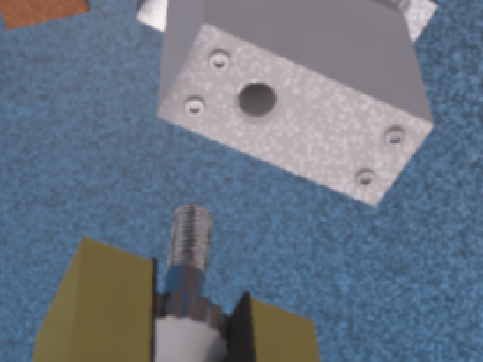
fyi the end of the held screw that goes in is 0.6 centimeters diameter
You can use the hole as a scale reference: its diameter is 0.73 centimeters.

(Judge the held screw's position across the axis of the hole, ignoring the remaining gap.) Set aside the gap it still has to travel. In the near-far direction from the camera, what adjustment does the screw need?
Move it farther from the camera.

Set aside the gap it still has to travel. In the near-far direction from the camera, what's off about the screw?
It's too near the camera.

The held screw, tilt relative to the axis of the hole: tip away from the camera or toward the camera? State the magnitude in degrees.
toward, 10°

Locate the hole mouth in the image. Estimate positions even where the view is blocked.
(257, 102)

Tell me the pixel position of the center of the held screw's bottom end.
(193, 215)

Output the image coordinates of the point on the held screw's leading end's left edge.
(174, 215)

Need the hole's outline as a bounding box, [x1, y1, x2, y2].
[237, 85, 276, 119]

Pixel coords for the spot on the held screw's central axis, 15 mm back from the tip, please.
(184, 291)

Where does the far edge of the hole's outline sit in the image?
(256, 119)

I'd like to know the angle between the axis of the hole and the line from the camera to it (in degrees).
31°

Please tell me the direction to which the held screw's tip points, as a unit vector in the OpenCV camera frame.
[0.10, -0.81, 0.57]

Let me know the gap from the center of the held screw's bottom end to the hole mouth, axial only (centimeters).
4.3 cm

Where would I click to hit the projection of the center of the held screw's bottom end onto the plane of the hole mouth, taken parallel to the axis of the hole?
(197, 74)

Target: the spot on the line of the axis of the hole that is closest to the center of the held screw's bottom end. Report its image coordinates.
(263, 246)

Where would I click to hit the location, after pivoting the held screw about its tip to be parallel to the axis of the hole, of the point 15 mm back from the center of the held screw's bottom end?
(190, 278)
